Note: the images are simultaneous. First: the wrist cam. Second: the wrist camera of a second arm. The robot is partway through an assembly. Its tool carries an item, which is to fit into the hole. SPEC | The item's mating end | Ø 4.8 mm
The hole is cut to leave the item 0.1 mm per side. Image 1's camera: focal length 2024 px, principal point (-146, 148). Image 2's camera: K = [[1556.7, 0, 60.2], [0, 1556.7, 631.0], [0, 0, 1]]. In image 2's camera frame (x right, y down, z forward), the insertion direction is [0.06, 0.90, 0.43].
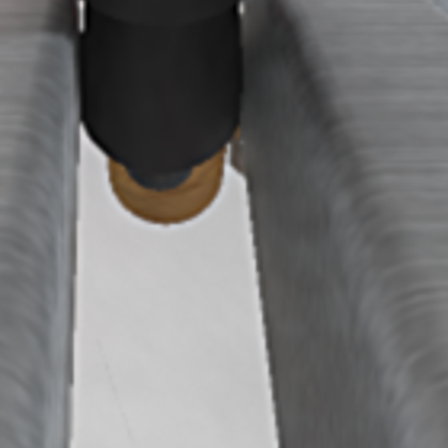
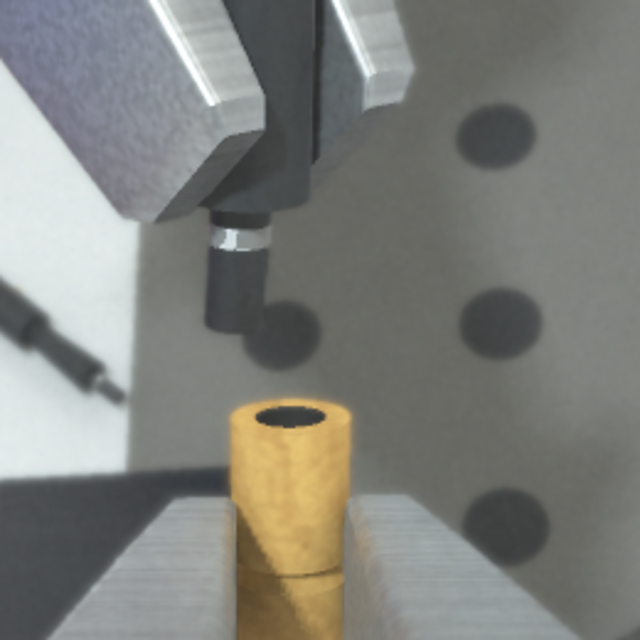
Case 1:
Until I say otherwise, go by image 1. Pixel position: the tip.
(159, 159)

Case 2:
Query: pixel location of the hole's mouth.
(168, 83)

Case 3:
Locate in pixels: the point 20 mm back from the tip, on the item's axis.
(160, 29)

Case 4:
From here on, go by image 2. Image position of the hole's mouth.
(290, 416)

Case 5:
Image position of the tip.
(233, 325)

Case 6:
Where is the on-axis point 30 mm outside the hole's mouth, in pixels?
(293, 3)

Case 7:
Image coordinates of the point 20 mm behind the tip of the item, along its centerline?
(250, 63)

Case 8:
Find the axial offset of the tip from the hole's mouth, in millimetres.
6 mm

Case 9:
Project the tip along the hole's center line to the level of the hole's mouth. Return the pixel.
(233, 396)

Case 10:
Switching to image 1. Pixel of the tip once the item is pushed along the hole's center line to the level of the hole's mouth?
(159, 181)

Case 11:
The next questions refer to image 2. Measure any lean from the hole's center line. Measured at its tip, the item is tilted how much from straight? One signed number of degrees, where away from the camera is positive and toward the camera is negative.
+5°

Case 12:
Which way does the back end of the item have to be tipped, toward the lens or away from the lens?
Away from the lens

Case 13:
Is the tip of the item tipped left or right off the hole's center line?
Left

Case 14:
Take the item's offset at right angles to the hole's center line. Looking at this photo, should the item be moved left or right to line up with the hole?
It should be moved right.

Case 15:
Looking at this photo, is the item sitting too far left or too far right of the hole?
It's sitting too far left.

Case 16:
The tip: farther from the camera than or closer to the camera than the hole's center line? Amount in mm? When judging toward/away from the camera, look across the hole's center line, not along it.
Farther, 6 mm

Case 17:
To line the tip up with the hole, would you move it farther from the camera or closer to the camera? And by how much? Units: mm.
Closer, 6 mm

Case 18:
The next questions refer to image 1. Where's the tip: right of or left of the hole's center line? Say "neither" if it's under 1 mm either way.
neither

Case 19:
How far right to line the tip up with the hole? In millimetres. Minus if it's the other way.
0
